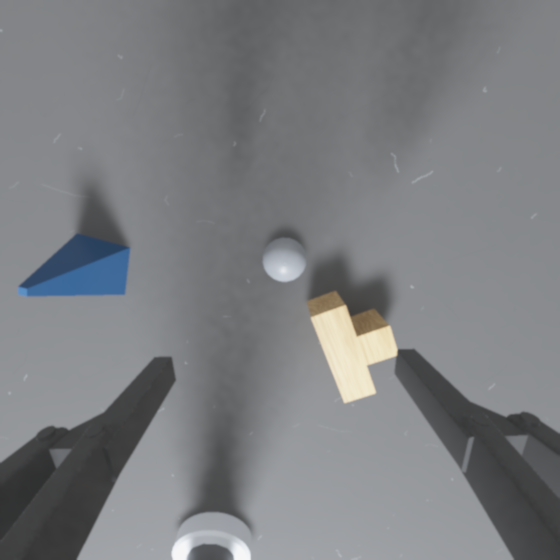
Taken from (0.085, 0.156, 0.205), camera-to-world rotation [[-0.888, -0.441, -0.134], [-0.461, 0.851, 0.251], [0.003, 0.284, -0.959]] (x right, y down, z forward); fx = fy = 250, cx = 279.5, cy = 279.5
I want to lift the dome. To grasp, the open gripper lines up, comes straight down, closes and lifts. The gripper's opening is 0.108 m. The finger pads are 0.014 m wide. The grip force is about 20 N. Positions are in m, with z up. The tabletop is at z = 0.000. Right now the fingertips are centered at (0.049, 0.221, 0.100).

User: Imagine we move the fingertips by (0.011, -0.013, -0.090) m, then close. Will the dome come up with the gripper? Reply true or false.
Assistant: false

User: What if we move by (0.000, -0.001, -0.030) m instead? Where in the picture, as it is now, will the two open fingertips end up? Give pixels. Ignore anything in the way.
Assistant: (194, 336) and (374, 330)

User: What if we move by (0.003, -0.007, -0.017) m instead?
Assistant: (186, 337) and (384, 331)

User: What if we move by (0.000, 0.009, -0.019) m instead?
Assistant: (181, 360) and (371, 354)

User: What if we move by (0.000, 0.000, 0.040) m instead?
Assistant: (126, 442) and (448, 433)

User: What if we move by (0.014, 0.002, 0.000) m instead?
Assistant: (145, 360) and (369, 353)

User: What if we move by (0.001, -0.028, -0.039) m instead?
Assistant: (215, 293) and (392, 287)

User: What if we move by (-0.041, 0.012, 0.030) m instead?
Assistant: (228, 475) and (494, 467)

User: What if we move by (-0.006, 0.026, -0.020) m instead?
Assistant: (181, 385) and (363, 379)
